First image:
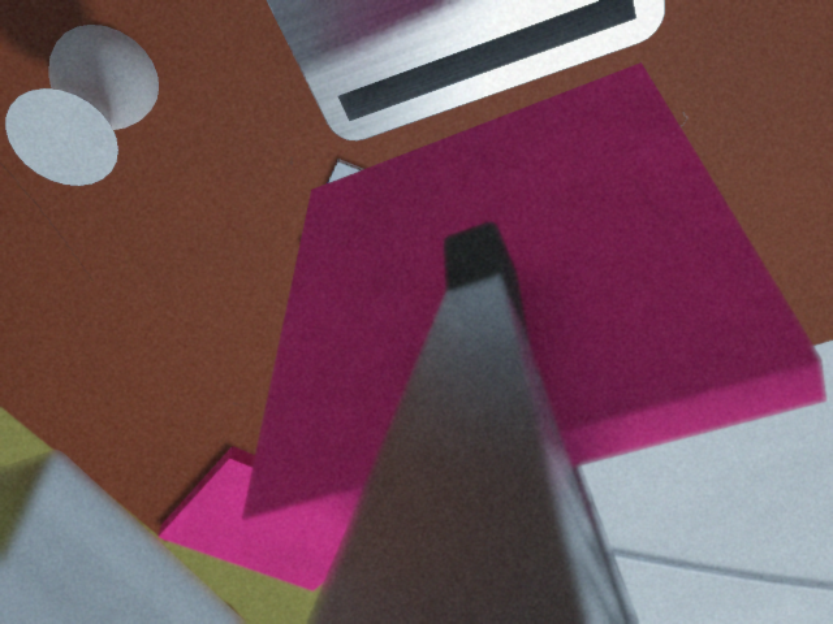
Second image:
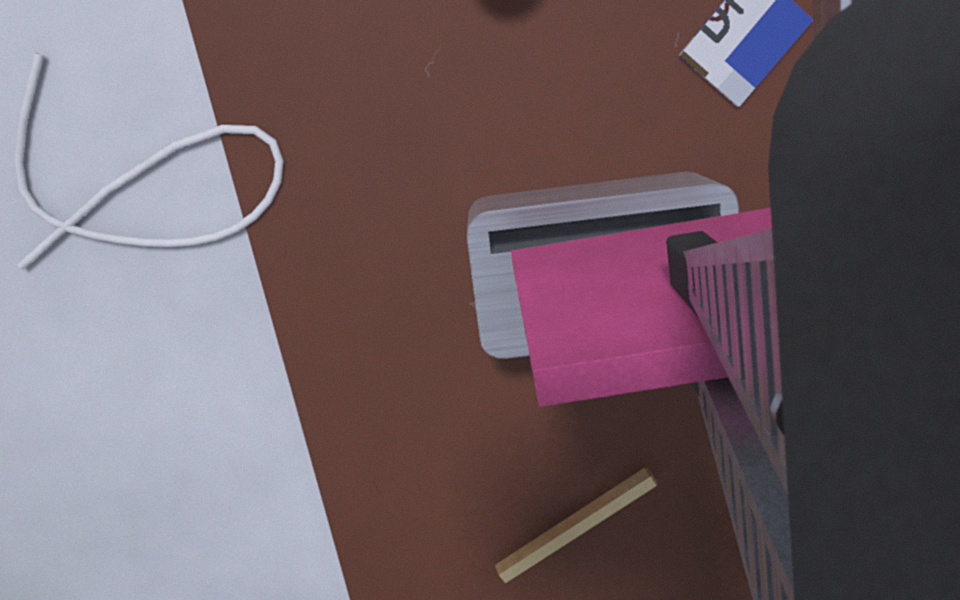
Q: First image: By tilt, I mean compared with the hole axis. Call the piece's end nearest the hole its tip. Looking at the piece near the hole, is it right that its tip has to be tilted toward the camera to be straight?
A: Yes
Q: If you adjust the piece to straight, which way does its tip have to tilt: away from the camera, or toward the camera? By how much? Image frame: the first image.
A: Toward the camera, 2 degrees
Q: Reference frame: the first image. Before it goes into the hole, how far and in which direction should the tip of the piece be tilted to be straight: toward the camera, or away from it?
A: 2° toward the camera
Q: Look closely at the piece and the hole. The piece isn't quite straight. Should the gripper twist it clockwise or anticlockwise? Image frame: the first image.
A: clockwise
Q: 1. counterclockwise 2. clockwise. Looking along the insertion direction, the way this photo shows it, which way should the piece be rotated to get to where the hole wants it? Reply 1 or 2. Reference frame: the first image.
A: 2
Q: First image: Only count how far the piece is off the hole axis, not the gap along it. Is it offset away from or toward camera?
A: Away
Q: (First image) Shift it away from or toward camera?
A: Toward
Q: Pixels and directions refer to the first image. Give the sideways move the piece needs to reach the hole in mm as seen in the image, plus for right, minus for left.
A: +4.8 mm
